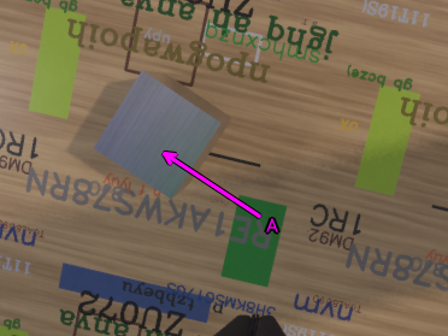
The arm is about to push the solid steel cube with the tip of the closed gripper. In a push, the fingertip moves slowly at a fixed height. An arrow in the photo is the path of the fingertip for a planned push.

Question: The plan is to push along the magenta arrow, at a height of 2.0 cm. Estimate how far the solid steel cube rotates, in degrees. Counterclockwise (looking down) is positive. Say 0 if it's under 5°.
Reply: -31
